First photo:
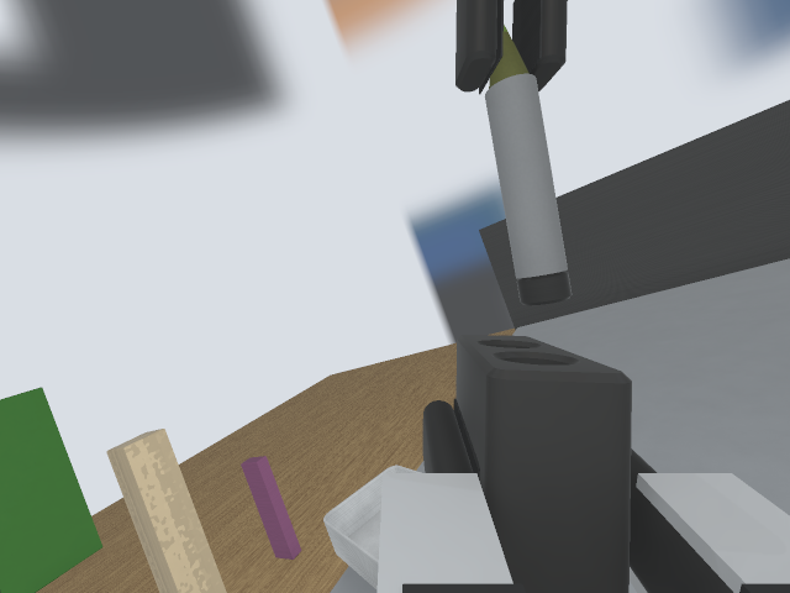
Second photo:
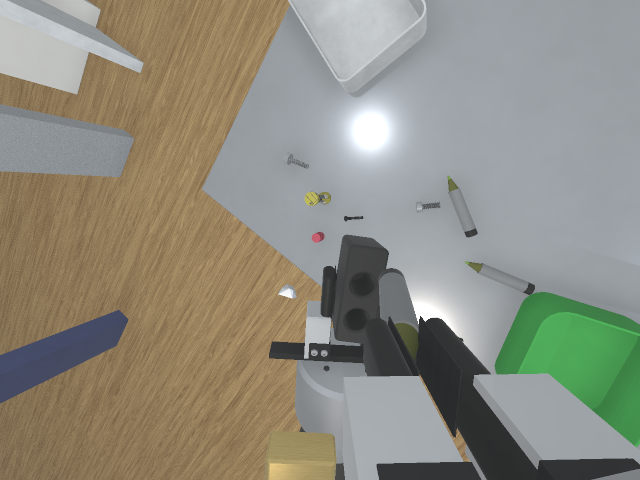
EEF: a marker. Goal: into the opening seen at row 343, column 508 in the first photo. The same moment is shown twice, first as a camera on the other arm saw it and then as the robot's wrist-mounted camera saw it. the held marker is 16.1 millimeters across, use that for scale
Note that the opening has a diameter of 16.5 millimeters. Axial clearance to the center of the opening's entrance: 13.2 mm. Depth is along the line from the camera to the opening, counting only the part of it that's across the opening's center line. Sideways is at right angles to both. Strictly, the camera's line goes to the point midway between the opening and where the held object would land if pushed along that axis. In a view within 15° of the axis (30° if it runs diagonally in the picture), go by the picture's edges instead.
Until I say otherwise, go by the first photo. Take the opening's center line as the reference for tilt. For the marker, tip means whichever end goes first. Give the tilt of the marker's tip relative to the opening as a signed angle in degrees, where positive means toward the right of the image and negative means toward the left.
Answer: +10°

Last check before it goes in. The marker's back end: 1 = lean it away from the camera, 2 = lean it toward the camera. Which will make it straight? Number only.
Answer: 1

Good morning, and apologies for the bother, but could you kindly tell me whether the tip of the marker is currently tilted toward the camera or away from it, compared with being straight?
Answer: Away

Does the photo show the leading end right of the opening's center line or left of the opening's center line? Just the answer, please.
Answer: right

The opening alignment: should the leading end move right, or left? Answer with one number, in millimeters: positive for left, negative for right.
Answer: +11

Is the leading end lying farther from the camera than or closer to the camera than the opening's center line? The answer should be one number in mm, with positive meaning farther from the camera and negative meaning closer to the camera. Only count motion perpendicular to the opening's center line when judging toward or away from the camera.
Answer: +13

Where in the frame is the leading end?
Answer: (545, 301)

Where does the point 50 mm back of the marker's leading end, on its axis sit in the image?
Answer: (520, 150)

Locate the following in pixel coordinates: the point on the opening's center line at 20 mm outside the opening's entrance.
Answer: (509, 278)

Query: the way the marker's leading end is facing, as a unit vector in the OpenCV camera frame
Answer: [0.18, 0.98, 0.05]

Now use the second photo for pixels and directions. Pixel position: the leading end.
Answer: (391, 279)

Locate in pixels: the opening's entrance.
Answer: (363, 285)

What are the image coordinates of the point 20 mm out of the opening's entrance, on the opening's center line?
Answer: (368, 295)

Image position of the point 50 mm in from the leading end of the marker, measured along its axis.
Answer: (397, 316)

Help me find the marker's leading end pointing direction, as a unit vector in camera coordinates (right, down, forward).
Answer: [0.18, -0.20, 0.96]

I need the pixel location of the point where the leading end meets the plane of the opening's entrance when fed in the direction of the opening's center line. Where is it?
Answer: (386, 273)

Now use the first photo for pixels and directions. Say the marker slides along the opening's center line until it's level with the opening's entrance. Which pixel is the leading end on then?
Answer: (545, 341)

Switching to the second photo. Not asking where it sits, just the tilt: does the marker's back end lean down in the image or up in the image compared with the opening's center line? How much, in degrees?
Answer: down, 2°

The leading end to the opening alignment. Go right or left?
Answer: left

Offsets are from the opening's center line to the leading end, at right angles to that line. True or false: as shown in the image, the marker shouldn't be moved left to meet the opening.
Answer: False

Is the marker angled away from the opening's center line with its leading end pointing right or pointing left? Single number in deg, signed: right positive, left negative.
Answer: +12
